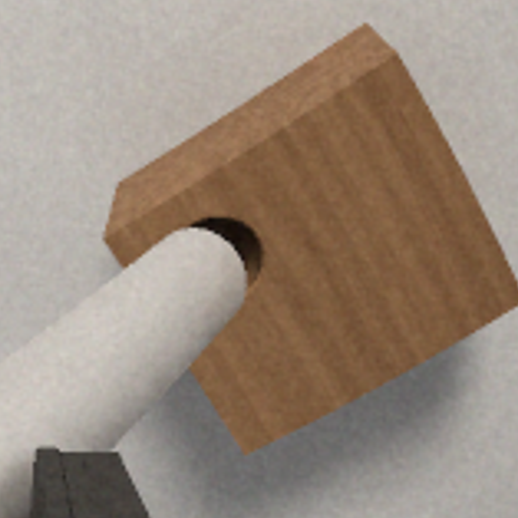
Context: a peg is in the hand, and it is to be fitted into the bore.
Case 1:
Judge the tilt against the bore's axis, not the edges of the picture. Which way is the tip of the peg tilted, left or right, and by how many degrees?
Right, 20 degrees
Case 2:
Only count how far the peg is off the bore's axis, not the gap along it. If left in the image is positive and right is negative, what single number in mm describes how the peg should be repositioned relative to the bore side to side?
-3.4 mm
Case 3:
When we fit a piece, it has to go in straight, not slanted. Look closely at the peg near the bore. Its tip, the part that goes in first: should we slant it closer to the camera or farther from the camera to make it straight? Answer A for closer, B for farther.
A
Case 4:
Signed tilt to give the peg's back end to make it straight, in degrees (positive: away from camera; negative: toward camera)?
+4°
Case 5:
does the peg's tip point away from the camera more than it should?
yes
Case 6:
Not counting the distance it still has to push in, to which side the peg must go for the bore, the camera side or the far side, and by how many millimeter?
To the far side, 11.9 mm.
